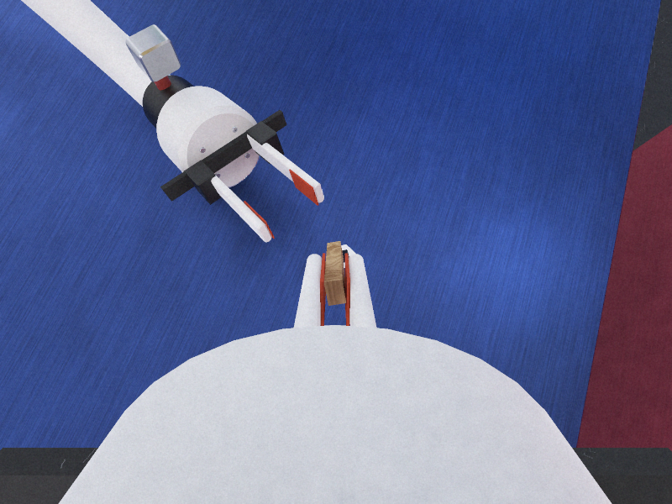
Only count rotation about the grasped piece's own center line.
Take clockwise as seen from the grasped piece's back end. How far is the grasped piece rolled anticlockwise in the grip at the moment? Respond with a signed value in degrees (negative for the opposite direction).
9
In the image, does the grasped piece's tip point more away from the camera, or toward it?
away
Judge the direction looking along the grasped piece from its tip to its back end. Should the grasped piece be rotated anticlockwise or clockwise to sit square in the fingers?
anticlockwise
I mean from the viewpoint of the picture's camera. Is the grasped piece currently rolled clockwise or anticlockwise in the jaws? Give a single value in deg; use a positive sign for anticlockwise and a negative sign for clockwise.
9
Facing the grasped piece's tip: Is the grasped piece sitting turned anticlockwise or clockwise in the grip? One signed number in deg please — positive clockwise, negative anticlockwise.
9
